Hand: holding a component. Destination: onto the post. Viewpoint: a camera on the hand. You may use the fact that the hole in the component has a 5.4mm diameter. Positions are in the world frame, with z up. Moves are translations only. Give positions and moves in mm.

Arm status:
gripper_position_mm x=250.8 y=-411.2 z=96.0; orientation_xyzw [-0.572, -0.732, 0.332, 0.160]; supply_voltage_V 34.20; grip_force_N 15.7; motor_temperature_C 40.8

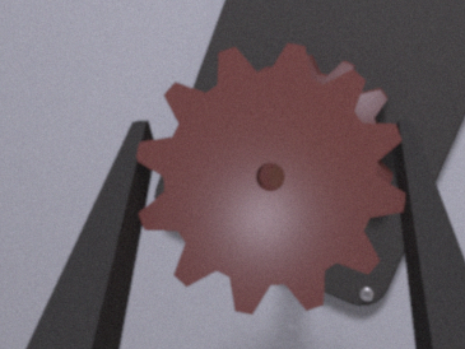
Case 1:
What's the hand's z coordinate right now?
96.0
